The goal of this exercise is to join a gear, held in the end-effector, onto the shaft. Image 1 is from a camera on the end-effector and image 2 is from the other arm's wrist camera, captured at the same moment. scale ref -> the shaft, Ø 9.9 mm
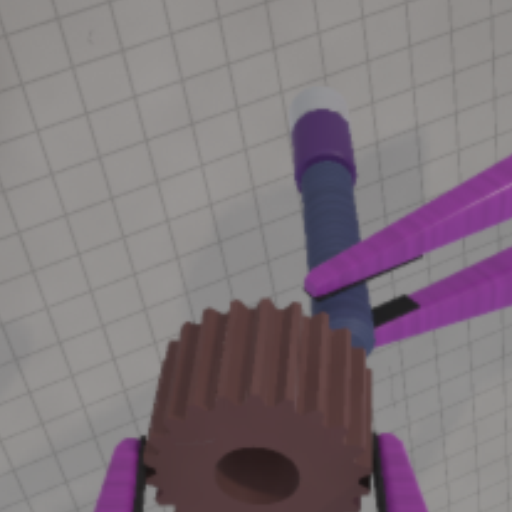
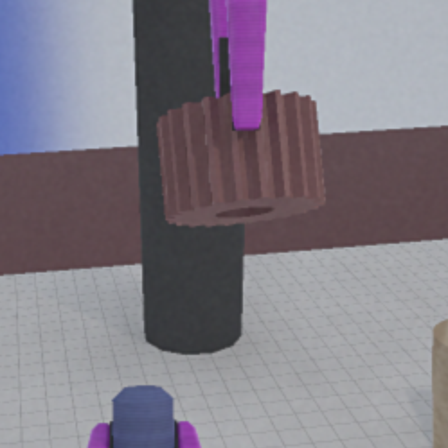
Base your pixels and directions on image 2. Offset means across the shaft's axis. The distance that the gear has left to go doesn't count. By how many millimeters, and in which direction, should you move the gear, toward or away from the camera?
13.4 mm toward the camera
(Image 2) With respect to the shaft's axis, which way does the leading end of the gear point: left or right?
right
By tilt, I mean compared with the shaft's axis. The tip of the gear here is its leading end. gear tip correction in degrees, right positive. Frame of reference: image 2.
-4
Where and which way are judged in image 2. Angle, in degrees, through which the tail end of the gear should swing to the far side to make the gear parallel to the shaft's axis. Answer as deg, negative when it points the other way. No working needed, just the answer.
-5
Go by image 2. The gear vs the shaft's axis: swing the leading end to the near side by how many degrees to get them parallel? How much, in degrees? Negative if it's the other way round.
-5
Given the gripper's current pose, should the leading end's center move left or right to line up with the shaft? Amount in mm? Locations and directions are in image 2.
left, 17.4 mm
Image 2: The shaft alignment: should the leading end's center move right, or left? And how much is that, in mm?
left, 17.4 mm
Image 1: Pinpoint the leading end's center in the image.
(267, 378)
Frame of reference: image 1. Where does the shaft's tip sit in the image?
(345, 349)
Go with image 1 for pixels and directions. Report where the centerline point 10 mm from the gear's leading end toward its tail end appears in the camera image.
(261, 434)
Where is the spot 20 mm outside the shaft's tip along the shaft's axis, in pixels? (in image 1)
(354, 434)
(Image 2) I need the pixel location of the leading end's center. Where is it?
(244, 212)
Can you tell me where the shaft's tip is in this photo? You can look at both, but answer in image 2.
(142, 387)
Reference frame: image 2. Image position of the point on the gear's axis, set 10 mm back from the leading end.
(239, 154)
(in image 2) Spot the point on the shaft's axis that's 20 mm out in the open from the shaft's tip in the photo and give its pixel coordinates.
(139, 263)
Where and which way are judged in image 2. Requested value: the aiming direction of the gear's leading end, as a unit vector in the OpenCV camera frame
[0.09, 1.00, 0.00]
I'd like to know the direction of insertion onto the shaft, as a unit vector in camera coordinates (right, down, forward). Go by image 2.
[0.02, 1.00, 0.09]
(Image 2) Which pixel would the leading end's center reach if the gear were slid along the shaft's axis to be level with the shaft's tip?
(246, 376)
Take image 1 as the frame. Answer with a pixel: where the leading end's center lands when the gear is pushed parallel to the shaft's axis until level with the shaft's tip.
(263, 256)
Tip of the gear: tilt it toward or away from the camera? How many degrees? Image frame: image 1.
Away, 4°
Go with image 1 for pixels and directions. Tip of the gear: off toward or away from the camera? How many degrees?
Toward, 4°
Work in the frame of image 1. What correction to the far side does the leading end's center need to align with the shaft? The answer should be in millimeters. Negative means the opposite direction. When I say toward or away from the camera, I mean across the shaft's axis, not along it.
18.8
